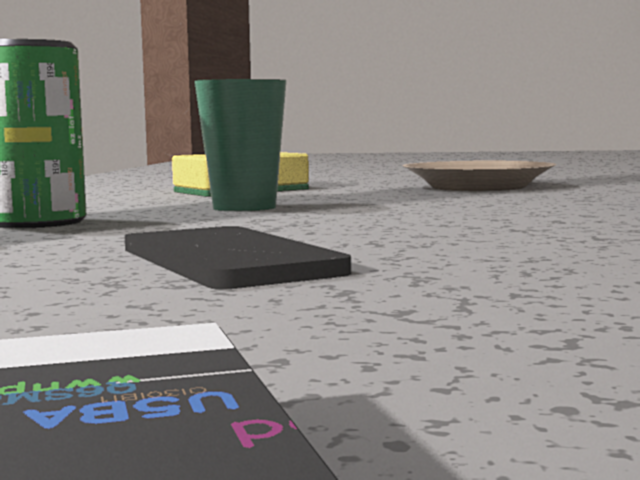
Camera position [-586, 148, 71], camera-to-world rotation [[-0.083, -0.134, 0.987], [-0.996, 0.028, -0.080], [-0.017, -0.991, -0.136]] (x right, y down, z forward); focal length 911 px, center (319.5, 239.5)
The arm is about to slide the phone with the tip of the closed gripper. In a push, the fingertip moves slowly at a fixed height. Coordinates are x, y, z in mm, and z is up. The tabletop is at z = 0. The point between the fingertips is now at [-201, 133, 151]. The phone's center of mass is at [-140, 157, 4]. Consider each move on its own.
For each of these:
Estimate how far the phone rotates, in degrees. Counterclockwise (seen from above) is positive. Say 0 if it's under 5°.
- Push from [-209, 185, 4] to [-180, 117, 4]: 35
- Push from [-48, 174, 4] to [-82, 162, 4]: 0
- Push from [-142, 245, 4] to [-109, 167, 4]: -27
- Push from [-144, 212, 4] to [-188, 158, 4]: 14
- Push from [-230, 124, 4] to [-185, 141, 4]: 0
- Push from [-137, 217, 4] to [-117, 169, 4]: -23
